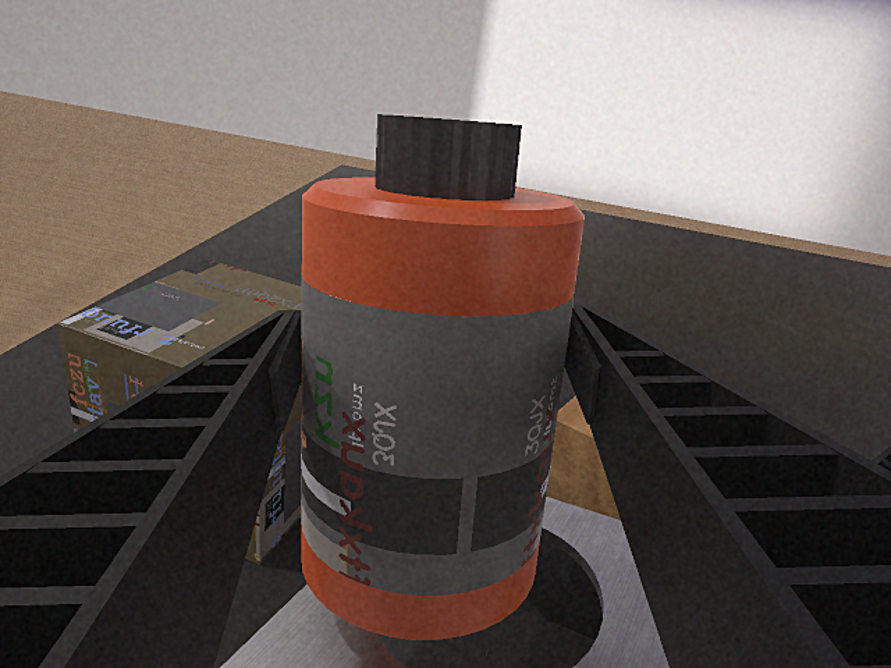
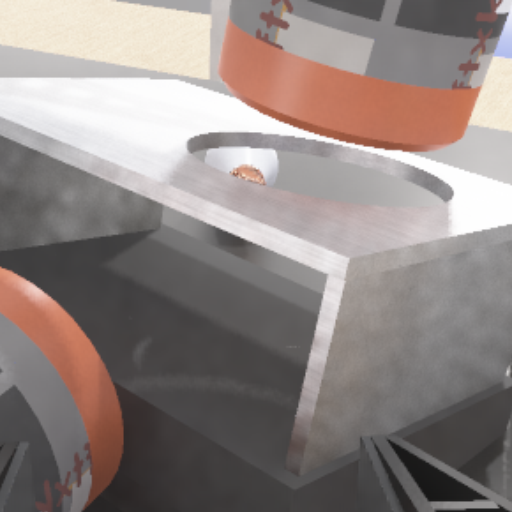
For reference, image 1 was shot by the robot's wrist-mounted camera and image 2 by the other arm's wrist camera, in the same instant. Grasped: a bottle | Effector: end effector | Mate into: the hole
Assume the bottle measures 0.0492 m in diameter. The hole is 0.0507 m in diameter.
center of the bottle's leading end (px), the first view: [419, 559]
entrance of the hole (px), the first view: [484, 589]
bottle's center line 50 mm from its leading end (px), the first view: [434, 338]
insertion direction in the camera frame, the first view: [0.01, 0.92, 0.38]
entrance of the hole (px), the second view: [319, 165]
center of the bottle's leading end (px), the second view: [338, 108]
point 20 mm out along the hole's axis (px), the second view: [344, 49]
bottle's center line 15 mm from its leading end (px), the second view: [361, 25]
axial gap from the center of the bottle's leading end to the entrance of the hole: 8.4 mm
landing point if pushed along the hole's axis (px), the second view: [329, 152]
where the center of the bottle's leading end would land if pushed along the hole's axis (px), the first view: [420, 589]

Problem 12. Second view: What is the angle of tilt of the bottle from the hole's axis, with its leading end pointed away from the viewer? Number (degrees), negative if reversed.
5

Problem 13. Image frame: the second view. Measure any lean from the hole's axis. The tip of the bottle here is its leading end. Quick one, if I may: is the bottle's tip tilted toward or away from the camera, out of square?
Away

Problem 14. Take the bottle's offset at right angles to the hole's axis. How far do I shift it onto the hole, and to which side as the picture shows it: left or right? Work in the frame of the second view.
1.3 mm to the left

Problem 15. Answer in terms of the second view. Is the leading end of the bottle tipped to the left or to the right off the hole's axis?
left

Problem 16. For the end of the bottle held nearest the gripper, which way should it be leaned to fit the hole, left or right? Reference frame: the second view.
left

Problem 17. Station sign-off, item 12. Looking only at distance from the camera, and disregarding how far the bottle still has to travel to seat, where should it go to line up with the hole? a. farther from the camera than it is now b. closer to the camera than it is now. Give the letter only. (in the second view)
b

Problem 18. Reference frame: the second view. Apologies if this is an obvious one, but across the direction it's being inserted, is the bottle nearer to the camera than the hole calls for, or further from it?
further

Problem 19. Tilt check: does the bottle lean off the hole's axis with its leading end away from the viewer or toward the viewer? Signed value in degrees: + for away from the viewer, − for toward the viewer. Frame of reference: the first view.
-4
